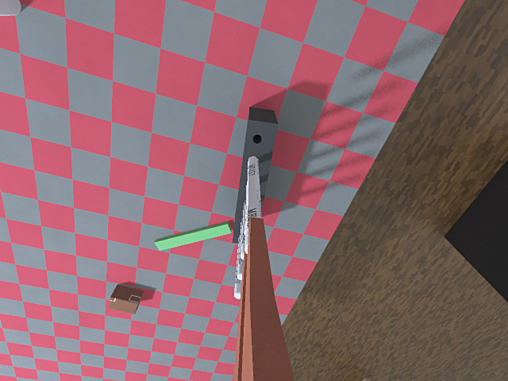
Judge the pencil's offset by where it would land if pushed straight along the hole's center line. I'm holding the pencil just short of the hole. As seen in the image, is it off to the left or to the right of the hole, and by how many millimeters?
To the left, 4 mm

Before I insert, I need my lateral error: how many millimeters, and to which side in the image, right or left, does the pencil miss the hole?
4 mm, left

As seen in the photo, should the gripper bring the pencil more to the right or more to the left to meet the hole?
It should bring it more to the right.

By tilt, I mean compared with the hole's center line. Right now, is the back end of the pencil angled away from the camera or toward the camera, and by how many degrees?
Toward the camera, 2 degrees

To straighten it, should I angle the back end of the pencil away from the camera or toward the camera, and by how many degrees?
Away from the camera, 2 degrees
